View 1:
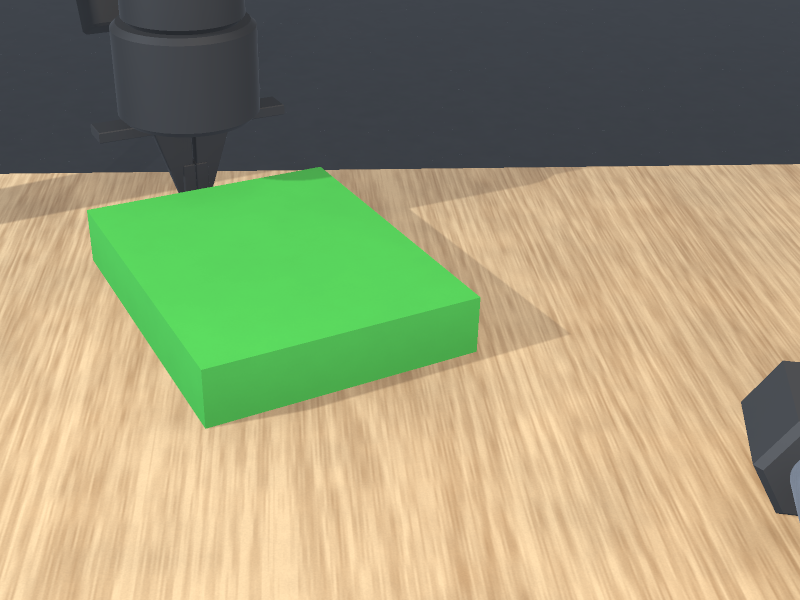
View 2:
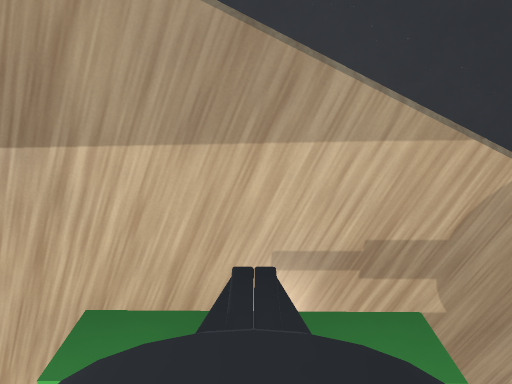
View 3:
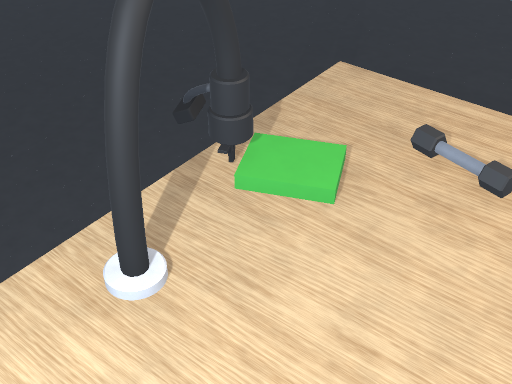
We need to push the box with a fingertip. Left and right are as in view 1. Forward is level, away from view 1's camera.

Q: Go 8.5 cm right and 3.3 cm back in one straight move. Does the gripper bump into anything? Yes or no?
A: Yes
